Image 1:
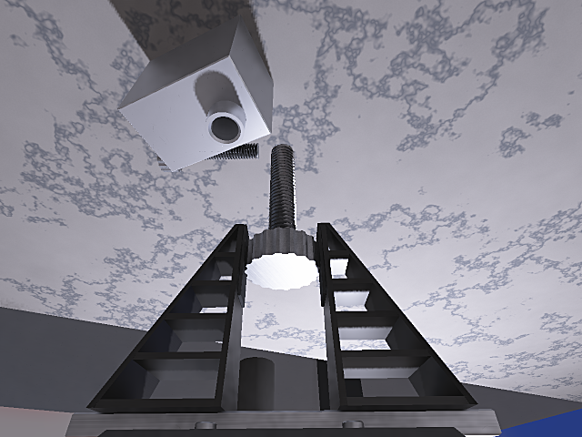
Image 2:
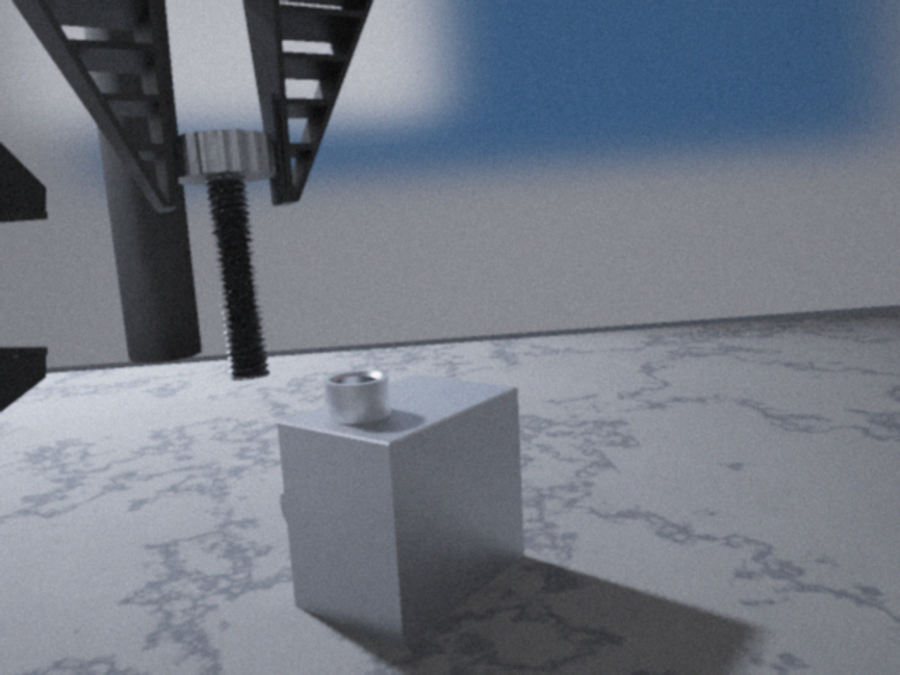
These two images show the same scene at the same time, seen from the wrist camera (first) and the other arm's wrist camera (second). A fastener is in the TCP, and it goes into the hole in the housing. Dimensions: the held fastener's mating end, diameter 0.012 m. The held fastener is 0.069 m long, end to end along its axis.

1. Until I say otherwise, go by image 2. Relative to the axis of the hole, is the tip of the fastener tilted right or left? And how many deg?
Right, 1°

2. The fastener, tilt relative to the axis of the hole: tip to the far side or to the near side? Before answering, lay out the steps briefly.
If it were straight, the fastener would be seen about 78° from end-on
It's seen about 83° from end-on
Its rear end leans 83 - 78 = 5° to the far side, so its tip points to the near side
So: Near side

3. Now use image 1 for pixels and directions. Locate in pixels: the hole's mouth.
[224, 130]

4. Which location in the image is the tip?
[282, 152]

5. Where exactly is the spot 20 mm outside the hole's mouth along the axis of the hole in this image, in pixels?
[219, 154]

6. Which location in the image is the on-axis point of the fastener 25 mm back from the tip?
[282, 188]

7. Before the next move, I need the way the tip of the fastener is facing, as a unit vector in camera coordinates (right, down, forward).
[0.00, -0.78, 0.63]

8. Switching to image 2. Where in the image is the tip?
[250, 377]

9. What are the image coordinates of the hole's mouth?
[355, 377]

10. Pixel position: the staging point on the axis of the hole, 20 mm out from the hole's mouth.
[350, 311]

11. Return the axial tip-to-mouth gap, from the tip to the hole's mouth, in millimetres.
2.6 mm

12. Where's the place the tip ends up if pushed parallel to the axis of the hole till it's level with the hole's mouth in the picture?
[251, 386]

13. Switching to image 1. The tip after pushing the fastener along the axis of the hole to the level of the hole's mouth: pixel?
[282, 149]
